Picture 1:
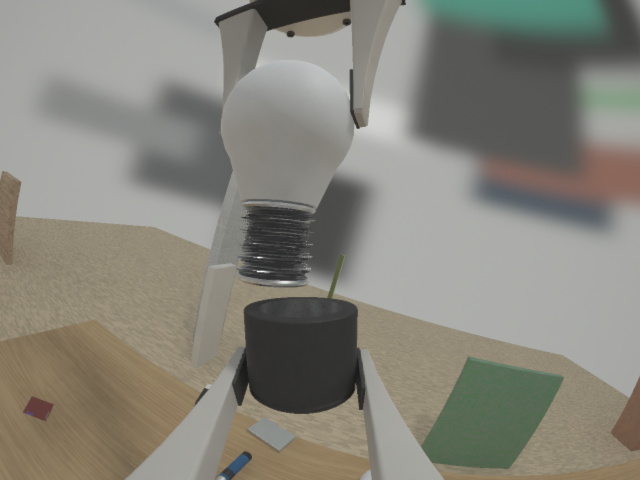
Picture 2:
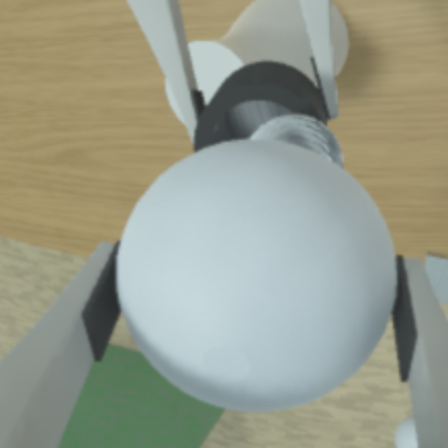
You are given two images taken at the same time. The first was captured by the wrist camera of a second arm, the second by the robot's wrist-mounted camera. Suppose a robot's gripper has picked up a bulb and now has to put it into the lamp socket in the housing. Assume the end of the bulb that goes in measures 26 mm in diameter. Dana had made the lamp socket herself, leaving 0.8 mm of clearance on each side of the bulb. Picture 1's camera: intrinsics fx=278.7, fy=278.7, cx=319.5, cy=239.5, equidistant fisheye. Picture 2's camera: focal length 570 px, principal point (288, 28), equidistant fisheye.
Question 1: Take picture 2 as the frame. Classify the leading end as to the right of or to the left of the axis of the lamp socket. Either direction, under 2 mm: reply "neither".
right

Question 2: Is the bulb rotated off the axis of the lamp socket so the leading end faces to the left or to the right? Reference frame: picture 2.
right

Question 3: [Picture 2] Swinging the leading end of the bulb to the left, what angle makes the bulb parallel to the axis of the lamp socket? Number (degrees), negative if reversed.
5

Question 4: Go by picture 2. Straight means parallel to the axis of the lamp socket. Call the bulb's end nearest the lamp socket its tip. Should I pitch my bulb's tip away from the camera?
Yes.

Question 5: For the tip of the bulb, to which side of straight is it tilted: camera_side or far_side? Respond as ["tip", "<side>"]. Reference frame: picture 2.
["tip", "camera_side"]

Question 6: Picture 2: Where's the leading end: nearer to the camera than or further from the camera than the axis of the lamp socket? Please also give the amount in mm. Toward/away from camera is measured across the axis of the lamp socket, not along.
2.0 mm nearer

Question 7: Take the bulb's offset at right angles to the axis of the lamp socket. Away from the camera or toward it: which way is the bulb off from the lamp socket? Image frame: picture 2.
toward
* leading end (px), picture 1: (272, 281)
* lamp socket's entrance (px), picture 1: (300, 306)
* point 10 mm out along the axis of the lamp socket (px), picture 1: (300, 277)
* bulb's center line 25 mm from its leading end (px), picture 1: (278, 208)
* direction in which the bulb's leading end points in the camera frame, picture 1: [-0.08, 1.00, -0.01]
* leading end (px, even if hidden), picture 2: (295, 158)
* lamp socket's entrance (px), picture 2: (260, 148)
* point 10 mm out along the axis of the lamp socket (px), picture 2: (256, 161)
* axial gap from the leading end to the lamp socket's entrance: 8.2 mm
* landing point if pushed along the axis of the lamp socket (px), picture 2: (296, 148)
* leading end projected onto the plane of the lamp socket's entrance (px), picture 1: (273, 304)
